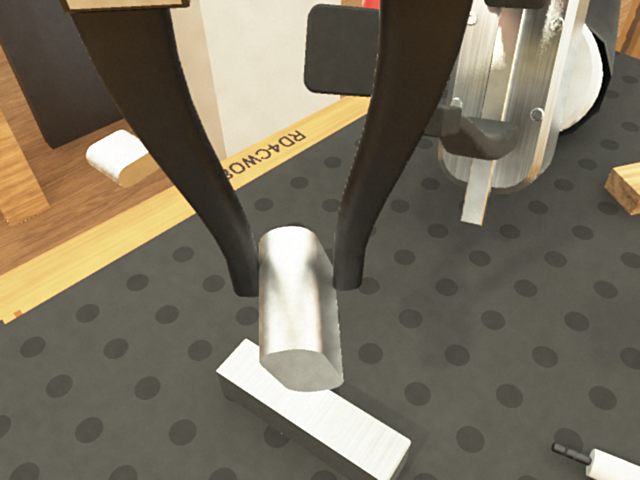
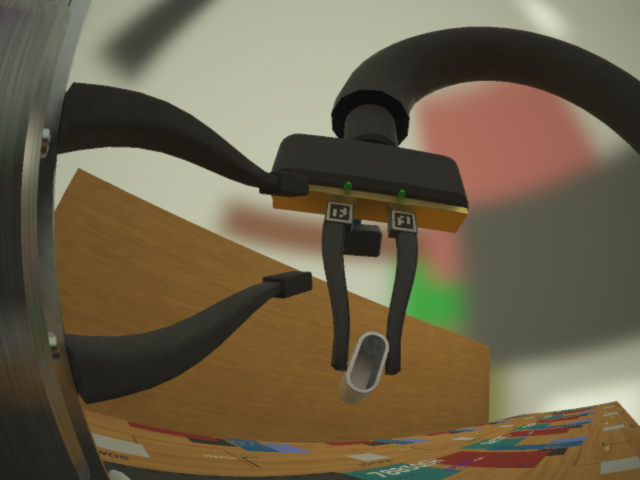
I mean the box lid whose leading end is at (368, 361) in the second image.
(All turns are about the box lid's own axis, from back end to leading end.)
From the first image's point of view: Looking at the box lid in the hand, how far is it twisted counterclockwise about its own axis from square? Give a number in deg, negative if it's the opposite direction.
15.1
